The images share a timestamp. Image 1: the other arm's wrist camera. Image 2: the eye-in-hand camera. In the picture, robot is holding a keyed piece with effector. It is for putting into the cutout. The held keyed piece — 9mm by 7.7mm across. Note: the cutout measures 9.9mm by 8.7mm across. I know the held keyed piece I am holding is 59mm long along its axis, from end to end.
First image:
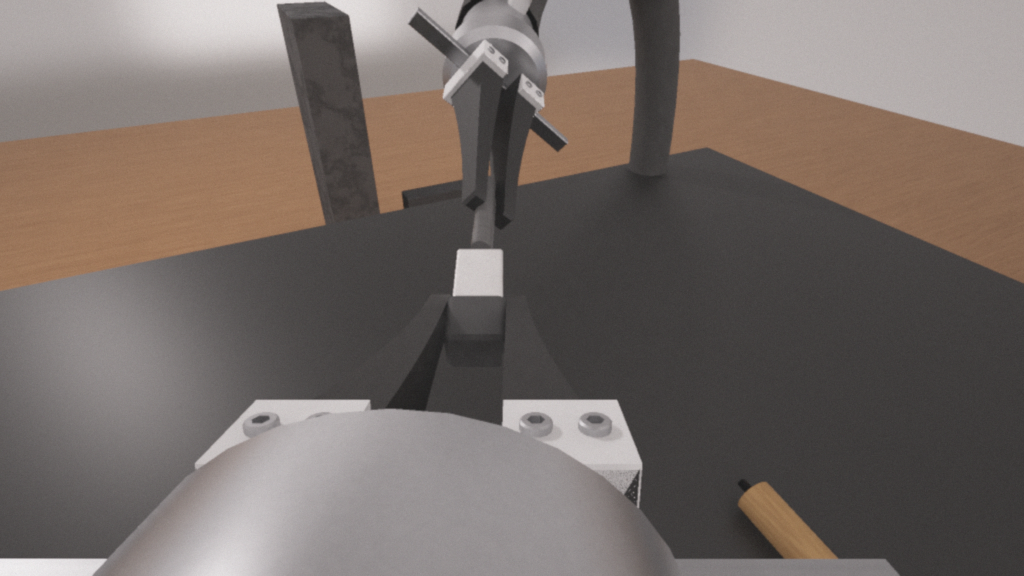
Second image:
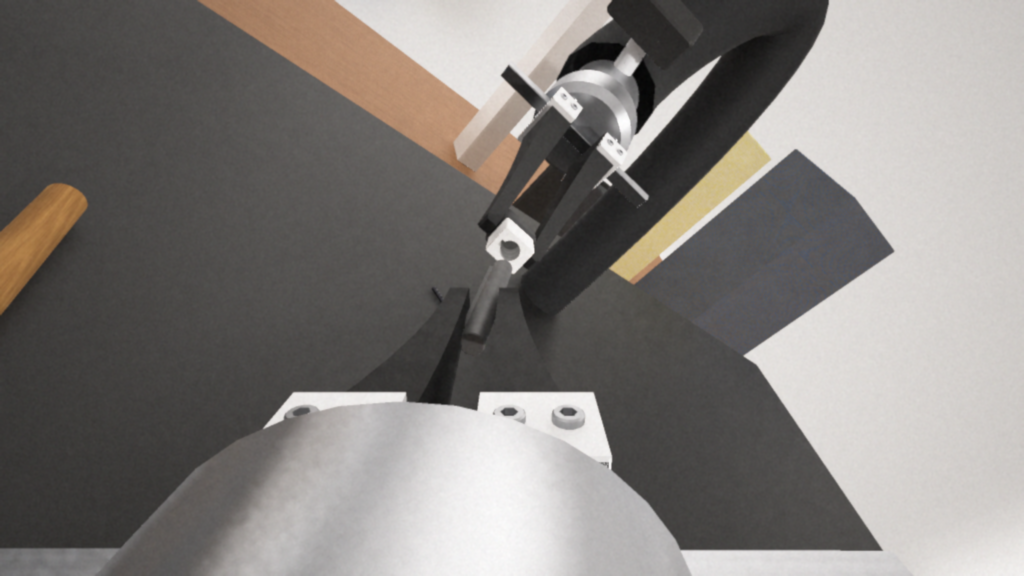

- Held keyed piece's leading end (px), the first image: (480, 248)
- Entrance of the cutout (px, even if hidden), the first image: (480, 262)
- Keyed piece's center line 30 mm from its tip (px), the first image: (484, 211)
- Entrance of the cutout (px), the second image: (509, 250)
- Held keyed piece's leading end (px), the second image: (502, 268)
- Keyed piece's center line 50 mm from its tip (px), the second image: (478, 328)
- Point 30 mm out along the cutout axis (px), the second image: (508, 269)
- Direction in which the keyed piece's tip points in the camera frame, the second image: [0.14, -0.41, 0.90]
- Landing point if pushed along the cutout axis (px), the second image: (503, 260)
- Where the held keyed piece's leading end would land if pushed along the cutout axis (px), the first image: (479, 271)
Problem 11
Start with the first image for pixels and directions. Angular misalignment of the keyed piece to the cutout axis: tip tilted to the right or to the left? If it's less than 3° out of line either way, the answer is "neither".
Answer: neither
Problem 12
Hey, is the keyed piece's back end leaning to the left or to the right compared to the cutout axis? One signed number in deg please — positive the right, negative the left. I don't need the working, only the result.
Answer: +1
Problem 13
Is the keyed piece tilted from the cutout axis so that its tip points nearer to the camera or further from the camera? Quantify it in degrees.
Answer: Nearer, 10°
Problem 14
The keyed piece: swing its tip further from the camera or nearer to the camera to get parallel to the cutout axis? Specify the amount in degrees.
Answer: Further, 10°
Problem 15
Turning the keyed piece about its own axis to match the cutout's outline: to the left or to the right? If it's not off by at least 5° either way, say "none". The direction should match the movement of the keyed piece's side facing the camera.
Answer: Left
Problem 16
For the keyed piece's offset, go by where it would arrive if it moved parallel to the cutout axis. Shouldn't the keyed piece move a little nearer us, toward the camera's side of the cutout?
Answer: Yes
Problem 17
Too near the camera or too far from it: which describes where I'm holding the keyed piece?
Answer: Too far from it.
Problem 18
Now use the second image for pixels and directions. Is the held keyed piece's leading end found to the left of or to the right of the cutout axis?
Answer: Left
